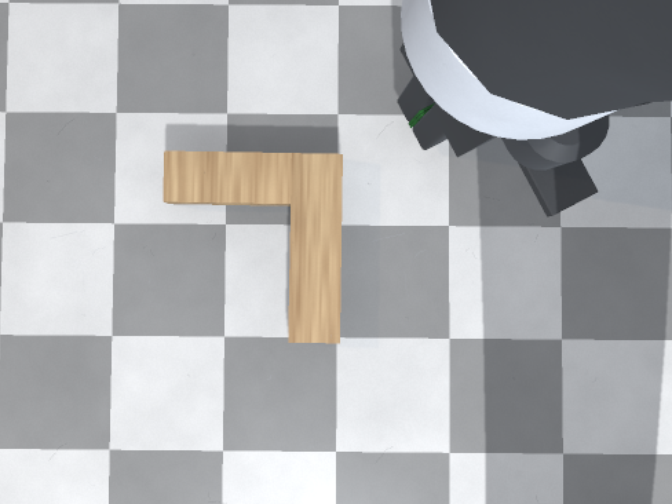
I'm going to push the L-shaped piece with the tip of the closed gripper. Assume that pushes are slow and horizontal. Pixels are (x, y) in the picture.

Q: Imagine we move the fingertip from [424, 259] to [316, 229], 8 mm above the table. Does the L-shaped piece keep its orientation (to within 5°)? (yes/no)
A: yes

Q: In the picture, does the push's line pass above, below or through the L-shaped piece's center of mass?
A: Through it

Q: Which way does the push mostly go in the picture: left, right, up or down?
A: left
